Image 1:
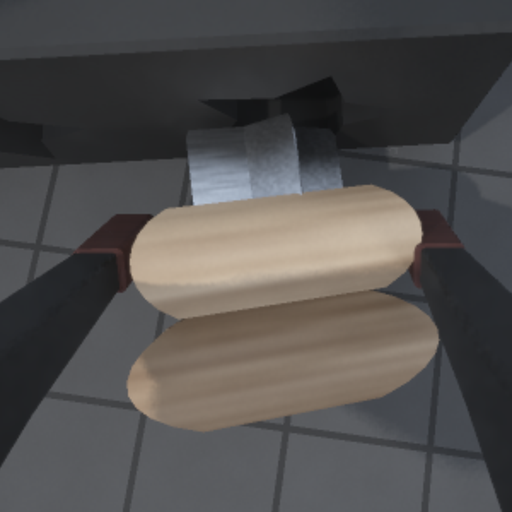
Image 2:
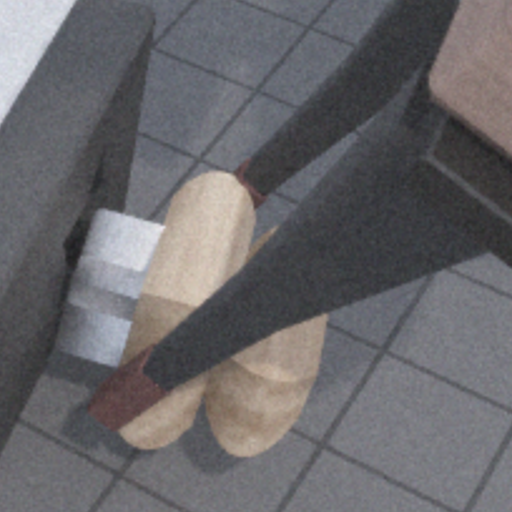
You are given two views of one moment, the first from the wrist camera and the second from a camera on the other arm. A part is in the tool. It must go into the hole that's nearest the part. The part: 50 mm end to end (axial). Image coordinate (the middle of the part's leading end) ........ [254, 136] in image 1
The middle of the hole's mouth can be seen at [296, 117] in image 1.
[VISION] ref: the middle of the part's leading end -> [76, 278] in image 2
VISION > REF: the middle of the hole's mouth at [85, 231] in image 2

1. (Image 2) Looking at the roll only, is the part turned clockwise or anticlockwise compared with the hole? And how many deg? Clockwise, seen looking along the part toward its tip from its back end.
11 degrees clockwise
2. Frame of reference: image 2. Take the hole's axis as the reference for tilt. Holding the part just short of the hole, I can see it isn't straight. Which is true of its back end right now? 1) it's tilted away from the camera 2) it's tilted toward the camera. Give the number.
1
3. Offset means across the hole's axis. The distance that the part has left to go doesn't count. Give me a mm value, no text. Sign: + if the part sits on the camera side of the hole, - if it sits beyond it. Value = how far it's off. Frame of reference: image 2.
2
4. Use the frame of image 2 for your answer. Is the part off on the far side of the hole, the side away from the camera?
No
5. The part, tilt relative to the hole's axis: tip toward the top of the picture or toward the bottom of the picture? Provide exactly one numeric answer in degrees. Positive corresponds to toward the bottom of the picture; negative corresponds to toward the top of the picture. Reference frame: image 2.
+1
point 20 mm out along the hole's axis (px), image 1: [302, 225]
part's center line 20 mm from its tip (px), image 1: [268, 240]
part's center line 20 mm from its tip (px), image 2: [170, 305]
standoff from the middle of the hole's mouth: 2 mm
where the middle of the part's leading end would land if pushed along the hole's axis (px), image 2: [69, 275]
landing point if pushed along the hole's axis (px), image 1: [253, 128]
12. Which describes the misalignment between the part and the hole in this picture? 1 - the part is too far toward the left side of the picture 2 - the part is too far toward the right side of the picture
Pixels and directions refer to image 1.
1
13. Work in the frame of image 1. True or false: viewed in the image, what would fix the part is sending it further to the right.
True
